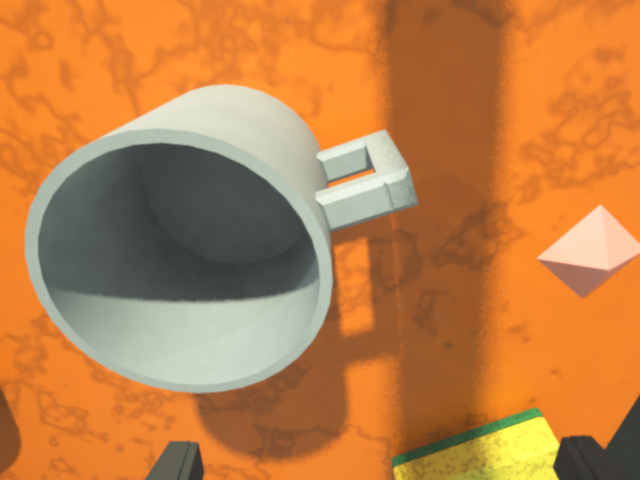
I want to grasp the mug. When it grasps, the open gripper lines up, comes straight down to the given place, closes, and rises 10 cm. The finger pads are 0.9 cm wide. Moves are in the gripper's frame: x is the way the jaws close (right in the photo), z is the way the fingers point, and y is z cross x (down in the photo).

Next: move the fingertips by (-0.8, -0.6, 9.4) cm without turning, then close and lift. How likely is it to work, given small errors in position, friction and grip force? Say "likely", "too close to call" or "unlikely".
likely

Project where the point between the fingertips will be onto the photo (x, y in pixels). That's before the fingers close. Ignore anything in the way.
(330, 229)

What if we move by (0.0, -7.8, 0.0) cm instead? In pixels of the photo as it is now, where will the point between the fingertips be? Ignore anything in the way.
(402, 14)

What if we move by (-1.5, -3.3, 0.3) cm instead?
(294, 309)

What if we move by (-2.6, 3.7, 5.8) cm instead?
(282, 382)

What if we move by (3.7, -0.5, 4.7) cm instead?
(489, 297)

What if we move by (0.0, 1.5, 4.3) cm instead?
(359, 361)
